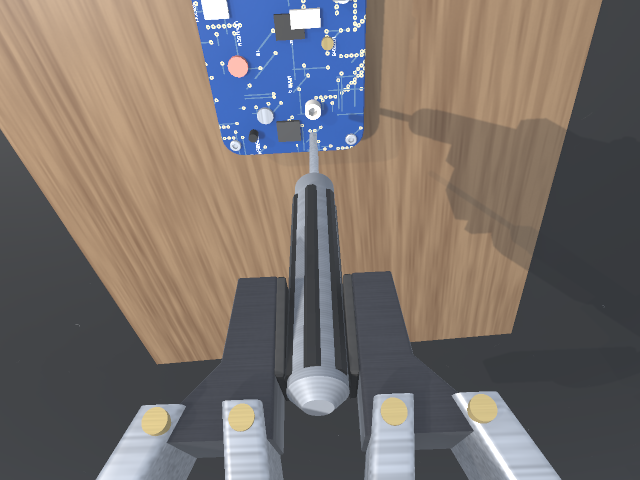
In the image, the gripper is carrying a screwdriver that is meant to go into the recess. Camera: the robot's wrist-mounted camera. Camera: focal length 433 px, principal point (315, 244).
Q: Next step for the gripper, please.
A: It's lined up and straight, so slide it straight in.
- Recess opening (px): (312, 112)
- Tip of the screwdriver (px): (313, 135)
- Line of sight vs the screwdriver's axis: 27°
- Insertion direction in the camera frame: [-0.01, -0.66, 0.75]
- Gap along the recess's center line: 20 mm
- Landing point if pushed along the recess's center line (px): (313, 112)
